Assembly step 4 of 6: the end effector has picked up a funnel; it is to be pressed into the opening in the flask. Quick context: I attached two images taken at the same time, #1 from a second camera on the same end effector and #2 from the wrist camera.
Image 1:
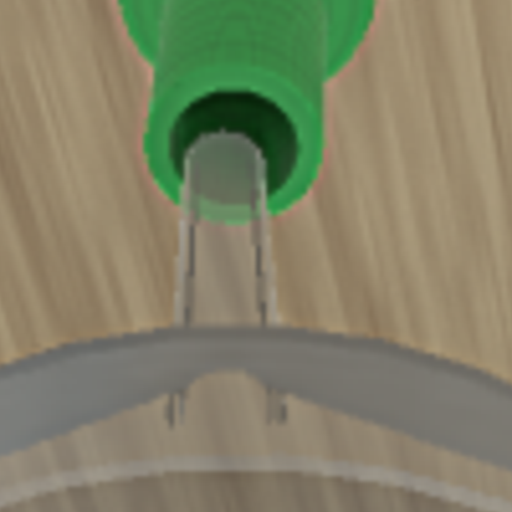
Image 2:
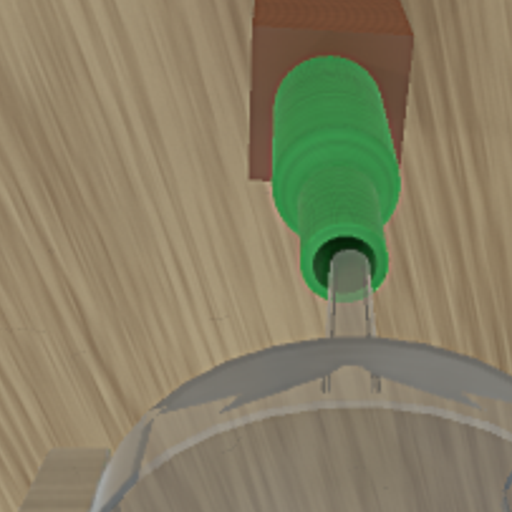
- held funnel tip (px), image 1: [223, 166]
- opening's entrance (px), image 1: [233, 148]
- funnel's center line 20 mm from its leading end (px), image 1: [225, 297]
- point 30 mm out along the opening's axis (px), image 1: [216, 352]
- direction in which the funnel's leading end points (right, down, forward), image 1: [0.00, -0.55, 0.84]
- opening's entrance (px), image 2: [344, 265]
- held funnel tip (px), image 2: [349, 267]
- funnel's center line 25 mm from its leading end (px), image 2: [350, 349]
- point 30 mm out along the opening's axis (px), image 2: [355, 364]
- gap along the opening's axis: 2 mm
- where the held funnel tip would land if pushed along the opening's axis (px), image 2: [349, 261]
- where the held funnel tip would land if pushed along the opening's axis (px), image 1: [224, 155]
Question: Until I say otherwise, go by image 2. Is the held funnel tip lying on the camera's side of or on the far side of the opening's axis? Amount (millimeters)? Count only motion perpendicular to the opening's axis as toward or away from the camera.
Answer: camera's side, 1 mm
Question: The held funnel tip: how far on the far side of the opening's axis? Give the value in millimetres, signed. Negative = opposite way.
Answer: -1
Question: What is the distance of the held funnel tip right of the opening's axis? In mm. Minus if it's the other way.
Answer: 1
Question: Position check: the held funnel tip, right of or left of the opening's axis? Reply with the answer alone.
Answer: right
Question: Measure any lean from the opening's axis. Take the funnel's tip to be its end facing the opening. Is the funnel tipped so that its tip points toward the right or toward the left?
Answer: Its tip points toward the right.
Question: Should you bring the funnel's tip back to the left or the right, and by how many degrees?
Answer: The left, 3°
